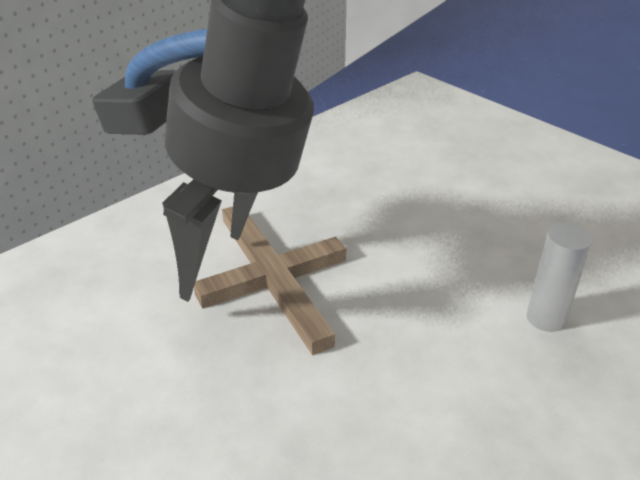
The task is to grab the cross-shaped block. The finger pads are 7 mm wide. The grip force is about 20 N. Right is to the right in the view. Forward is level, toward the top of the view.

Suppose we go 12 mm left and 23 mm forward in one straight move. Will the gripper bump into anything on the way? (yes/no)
no
